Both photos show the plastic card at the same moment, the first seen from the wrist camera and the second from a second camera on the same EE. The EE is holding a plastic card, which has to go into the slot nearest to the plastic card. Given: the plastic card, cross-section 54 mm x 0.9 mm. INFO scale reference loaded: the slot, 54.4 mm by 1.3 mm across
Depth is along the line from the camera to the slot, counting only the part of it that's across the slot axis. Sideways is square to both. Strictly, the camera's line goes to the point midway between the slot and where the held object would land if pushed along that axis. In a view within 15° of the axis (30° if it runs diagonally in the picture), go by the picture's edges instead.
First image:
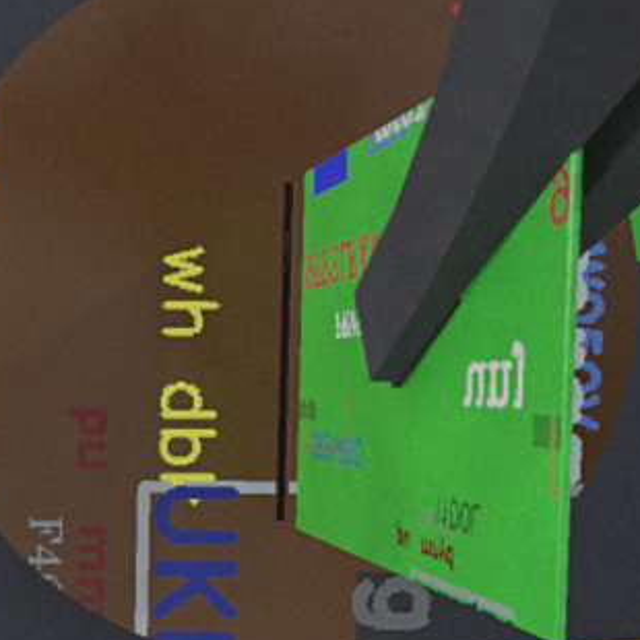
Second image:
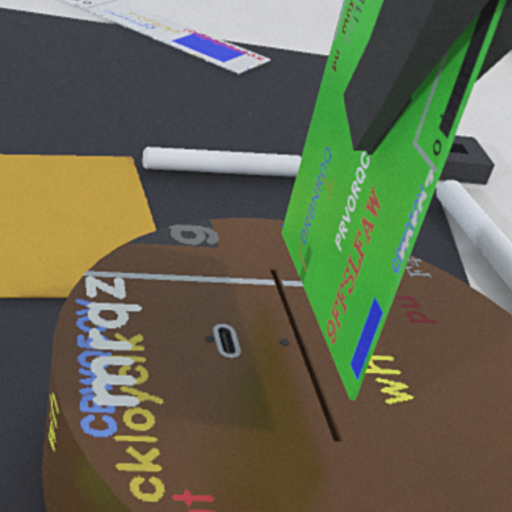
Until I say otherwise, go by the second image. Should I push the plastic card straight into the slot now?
Yes. It's lined up and straight, so slide it straight in.
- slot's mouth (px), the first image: (285, 353)
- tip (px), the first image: (303, 352)
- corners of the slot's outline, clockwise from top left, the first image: (285, 189), (293, 189), (285, 515), (277, 515)
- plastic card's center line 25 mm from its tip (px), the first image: (353, 348)
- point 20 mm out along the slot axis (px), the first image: (320, 352)
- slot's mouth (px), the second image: (301, 343)
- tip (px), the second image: (313, 306)
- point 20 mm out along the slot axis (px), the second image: (323, 272)
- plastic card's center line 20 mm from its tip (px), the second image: (336, 231)
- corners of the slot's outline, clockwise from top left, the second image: (271, 271), (276, 271), (339, 436), (333, 436)
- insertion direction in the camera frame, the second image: [-0.08, 0.84, 0.54]
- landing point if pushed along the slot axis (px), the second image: (301, 344)
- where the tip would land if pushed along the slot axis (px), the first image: (285, 353)
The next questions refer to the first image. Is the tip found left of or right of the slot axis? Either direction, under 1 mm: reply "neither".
neither
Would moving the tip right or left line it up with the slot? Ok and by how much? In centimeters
0.00 cm
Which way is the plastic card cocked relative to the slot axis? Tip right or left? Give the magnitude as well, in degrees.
0 degrees
